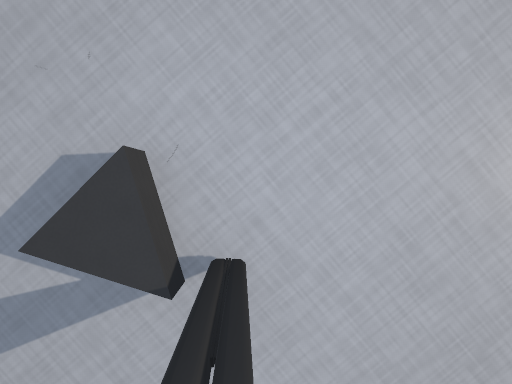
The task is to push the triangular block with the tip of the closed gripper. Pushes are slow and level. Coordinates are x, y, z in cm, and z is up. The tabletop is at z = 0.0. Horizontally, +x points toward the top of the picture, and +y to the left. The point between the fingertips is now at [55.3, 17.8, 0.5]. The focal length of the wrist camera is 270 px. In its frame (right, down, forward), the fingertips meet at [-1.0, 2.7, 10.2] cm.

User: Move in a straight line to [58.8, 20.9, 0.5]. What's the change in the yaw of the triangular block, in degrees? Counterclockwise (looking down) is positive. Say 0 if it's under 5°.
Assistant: 15
